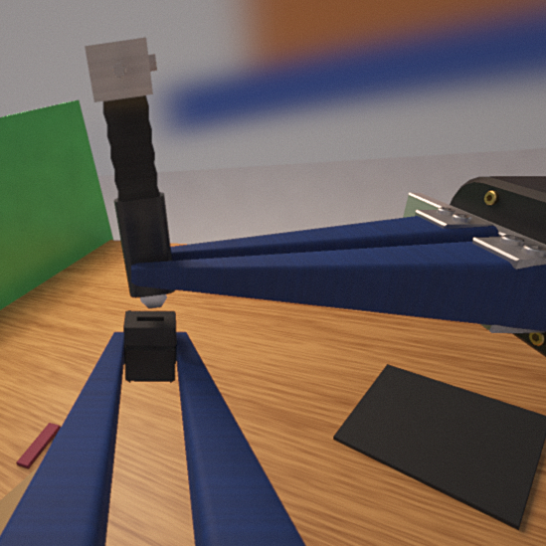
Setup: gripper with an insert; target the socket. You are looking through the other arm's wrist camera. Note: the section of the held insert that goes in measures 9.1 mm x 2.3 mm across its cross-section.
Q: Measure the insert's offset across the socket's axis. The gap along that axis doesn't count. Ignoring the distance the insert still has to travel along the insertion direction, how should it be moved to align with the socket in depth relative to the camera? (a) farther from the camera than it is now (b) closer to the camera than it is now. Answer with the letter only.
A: b
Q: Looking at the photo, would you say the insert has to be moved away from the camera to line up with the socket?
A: No
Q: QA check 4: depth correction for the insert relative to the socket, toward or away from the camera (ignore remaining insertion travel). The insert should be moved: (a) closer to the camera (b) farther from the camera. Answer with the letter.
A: a
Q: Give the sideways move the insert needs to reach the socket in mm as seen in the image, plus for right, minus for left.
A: -2 mm
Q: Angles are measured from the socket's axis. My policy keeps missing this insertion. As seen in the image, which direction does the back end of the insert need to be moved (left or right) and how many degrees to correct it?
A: Right, 7 degrees
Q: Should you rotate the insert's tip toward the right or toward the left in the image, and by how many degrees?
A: Toward the left, 7°
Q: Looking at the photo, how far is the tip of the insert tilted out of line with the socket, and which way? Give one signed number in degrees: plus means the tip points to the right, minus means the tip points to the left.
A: 7°
